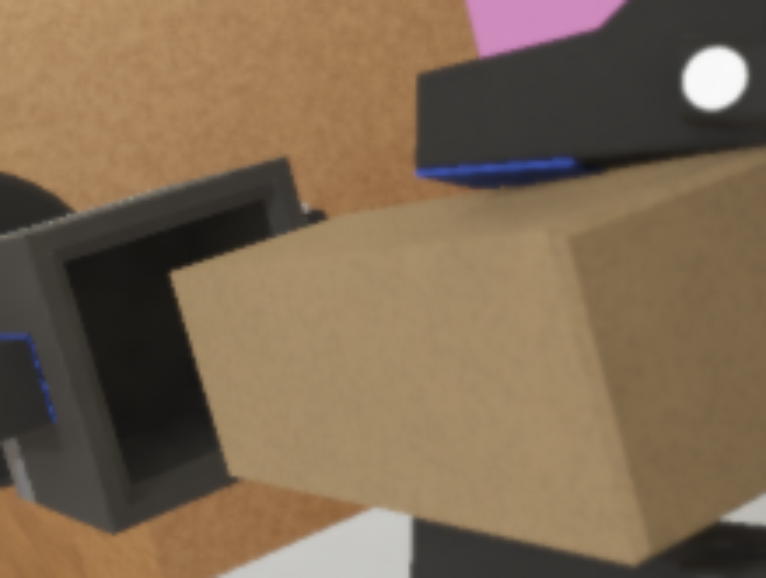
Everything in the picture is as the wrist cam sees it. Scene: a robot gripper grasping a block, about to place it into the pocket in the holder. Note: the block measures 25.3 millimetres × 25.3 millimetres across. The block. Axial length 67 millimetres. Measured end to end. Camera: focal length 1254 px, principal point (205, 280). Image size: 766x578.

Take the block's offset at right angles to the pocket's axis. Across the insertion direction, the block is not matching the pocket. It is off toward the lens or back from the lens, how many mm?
Back from the lens, 1.4 mm.
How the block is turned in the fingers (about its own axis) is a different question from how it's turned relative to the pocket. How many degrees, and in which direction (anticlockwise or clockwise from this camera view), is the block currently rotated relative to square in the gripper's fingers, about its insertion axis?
19.1°, anticlockwise
